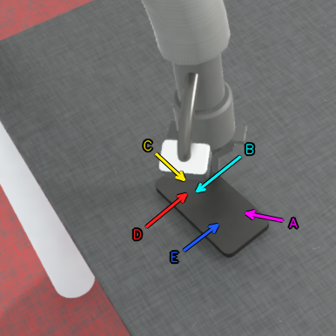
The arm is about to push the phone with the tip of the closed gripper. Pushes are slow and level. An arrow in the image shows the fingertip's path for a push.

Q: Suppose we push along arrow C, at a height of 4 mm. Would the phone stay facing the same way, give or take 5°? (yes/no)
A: yes
